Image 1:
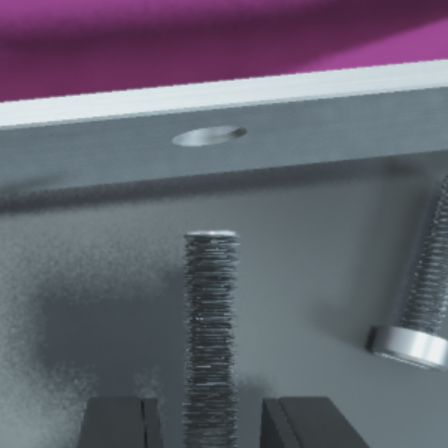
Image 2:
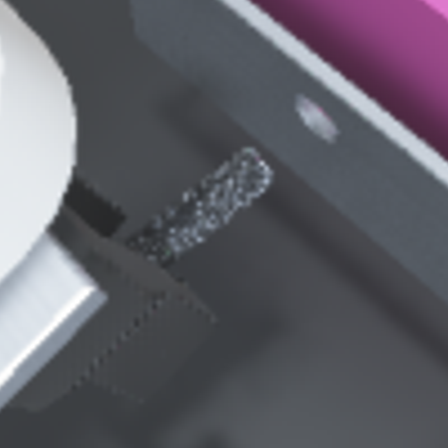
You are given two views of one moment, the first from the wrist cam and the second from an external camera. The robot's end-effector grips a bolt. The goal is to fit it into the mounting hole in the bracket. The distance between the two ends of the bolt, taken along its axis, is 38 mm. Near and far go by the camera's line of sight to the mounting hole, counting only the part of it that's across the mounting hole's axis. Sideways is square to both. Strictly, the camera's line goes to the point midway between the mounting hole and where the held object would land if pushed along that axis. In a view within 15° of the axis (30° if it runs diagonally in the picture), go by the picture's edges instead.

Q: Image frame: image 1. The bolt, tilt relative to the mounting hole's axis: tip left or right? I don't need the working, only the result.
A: right
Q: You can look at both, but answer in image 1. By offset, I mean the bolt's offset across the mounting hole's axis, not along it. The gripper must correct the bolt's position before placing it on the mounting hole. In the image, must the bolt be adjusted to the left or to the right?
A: To the right
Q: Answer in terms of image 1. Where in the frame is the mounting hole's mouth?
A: (209, 136)
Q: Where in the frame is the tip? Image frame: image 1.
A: (211, 233)
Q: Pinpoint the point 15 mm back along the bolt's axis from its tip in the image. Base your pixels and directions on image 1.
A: (210, 342)
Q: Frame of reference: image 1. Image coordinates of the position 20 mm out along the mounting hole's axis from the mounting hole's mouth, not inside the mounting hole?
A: (223, 282)
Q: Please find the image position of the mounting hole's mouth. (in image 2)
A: (316, 119)
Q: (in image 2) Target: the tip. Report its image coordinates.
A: (258, 165)
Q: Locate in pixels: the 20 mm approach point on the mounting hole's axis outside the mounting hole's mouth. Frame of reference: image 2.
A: (236, 196)
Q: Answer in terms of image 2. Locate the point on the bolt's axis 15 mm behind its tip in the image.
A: (191, 219)
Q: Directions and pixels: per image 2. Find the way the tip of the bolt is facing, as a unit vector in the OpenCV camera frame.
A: [0.78, -0.52, 0.36]
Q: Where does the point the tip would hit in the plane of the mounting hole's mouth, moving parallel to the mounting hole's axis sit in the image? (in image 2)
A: (311, 115)
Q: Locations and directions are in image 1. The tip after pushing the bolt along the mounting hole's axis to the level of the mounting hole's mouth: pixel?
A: (202, 137)
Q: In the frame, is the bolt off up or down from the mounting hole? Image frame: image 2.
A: up
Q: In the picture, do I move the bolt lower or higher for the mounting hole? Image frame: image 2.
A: Move it lower in the picture.
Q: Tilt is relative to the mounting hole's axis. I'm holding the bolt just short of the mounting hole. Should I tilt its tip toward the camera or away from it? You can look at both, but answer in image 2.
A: Away from the camera.
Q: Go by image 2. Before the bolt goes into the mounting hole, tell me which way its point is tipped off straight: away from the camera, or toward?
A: Toward
